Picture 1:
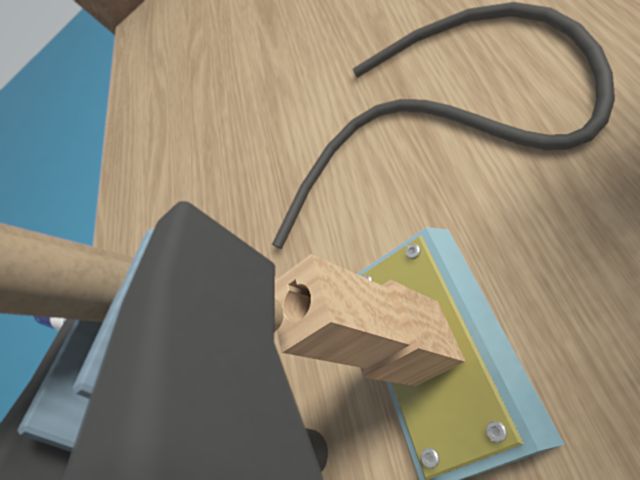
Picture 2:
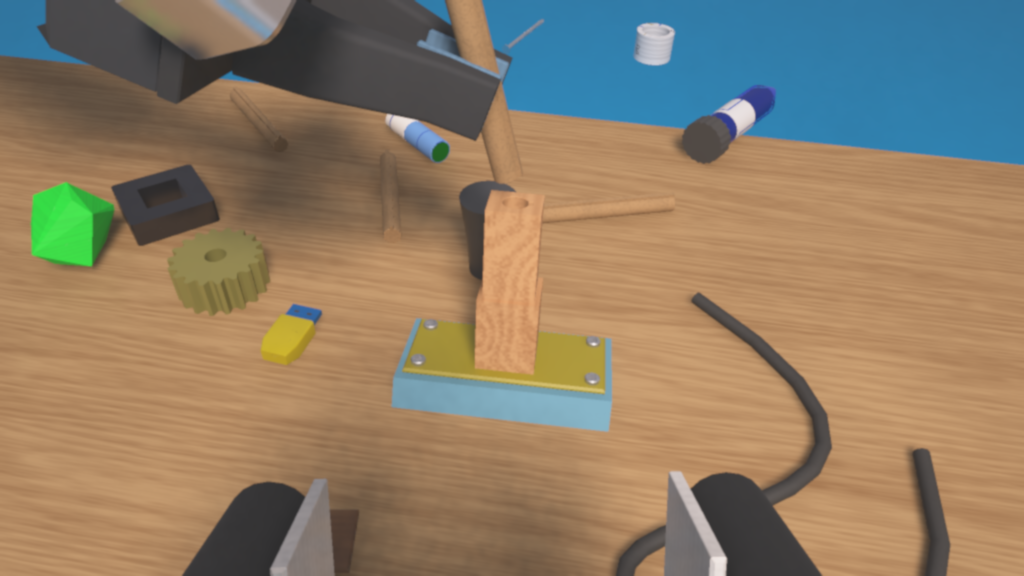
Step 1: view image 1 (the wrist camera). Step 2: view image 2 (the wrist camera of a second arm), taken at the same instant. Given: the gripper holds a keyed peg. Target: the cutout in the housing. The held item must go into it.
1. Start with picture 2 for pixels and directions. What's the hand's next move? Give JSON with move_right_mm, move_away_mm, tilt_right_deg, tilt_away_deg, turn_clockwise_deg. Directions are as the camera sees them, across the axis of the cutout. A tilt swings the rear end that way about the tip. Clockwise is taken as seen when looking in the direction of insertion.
{"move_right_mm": 3.9, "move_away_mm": -3.3, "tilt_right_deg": 14, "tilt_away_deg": 11, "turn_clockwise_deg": -2}
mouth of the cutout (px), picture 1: [296, 302]
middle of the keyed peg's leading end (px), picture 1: [267, 315]
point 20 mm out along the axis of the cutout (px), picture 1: [236, 283]
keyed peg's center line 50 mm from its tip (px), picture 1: [86, 286]
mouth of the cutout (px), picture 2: [515, 202]
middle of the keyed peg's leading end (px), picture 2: [506, 176]
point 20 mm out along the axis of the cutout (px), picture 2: [518, 150]
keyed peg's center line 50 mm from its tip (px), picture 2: [472, 47]
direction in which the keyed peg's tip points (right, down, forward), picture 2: [0.20, 0.71, 0.68]
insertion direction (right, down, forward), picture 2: [-0.05, 0.84, 0.54]
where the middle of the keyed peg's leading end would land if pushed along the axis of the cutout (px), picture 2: [505, 198]
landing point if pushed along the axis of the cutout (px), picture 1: [292, 322]
